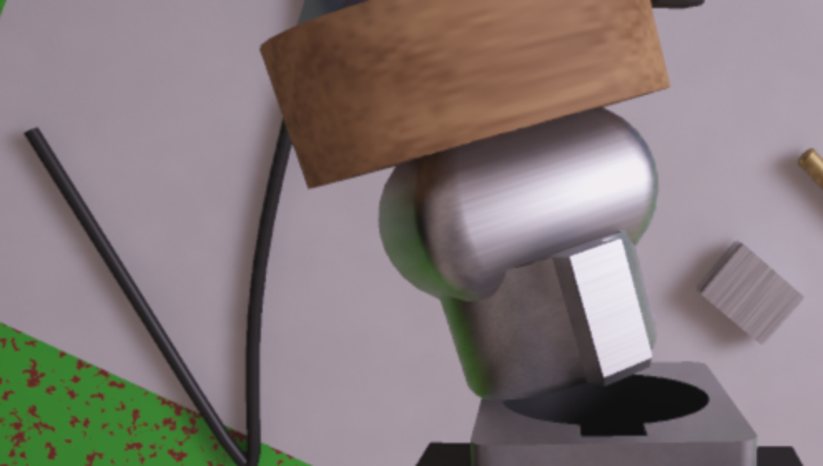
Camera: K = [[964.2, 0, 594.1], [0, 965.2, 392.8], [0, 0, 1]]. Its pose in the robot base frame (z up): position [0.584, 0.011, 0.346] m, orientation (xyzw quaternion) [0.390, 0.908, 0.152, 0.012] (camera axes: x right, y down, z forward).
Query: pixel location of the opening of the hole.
(605,396)
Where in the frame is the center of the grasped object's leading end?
(564,365)
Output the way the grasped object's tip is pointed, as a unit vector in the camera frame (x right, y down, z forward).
[0.27, 0.93, 0.26]
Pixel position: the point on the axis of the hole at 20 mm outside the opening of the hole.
(605,260)
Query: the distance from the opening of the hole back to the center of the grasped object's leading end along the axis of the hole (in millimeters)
3.8
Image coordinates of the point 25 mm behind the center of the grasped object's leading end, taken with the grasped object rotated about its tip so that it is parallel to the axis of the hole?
(563,195)
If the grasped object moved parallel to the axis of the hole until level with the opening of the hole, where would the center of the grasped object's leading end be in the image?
(565,389)
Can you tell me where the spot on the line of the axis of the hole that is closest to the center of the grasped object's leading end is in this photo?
(605,371)
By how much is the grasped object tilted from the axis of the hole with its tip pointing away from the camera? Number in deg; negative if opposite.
1.1
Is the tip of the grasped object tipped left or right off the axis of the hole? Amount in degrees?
15.2° right
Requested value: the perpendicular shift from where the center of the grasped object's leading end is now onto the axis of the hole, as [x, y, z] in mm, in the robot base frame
[-4.1, 3.9, 4.8]
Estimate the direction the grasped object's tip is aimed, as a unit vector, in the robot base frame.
[0.51, 0.86, 0.04]
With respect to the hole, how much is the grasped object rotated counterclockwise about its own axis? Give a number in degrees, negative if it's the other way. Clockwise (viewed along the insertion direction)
26.9
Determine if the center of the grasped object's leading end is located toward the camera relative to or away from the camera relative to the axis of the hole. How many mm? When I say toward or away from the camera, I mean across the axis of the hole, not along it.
4.3 mm away
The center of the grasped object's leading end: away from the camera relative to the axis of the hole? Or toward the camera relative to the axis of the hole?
Away
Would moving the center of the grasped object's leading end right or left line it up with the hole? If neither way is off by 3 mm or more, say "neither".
Right
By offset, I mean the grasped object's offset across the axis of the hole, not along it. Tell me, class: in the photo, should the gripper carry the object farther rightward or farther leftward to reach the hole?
It should carry it farther rightward.
